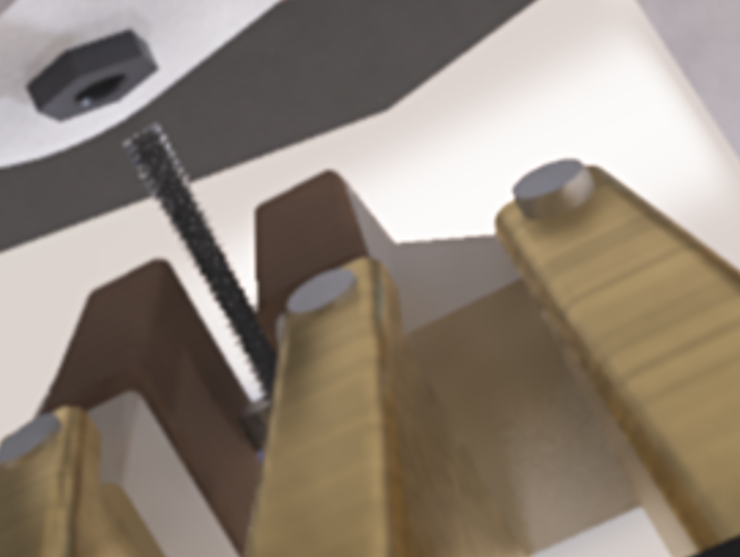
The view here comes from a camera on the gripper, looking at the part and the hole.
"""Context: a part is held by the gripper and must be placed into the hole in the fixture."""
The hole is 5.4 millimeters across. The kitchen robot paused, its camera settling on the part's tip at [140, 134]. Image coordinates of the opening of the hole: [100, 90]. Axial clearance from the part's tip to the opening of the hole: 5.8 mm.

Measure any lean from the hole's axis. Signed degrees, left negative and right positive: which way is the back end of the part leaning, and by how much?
+3°

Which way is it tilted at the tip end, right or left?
left

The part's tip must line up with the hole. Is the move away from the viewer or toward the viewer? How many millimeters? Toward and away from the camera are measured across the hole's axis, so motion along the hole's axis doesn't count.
Away, 0.7 mm

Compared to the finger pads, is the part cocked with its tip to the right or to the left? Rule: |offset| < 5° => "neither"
neither

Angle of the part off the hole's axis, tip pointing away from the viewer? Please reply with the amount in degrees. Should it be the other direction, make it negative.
-4

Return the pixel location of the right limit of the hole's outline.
[125, 78]

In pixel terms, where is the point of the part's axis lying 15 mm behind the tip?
[219, 275]

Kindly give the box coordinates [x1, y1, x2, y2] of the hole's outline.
[74, 76, 125, 104]

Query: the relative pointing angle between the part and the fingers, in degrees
71°

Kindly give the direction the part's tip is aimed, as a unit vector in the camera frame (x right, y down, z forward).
[-0.49, -0.85, 0.18]

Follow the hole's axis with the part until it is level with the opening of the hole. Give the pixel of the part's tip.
[115, 80]

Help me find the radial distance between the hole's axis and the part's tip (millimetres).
1.8 mm
